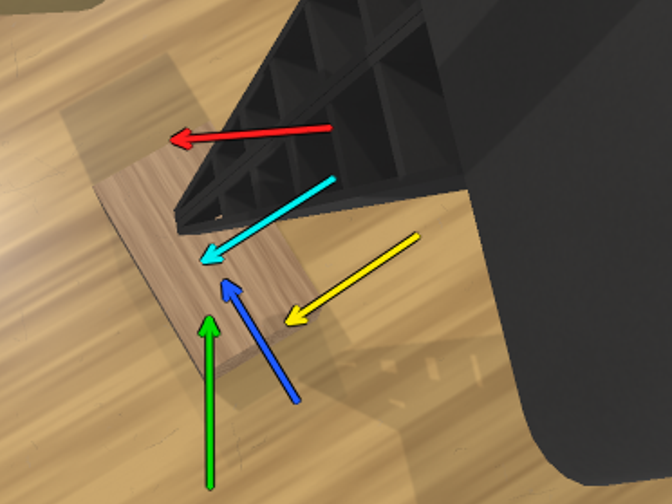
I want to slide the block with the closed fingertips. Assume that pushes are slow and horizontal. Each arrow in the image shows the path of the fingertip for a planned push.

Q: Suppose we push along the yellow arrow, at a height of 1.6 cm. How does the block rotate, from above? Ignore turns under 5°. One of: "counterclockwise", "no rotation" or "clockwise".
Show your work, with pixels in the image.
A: The push goes from [416, 236] to [288, 322].
In the image, it goes mostly left.
The center of mass is at [208, 254].
The push's line passes below the center of mass.
Pushing left, below the center of mass, turns it clockwise.
Answer: clockwise
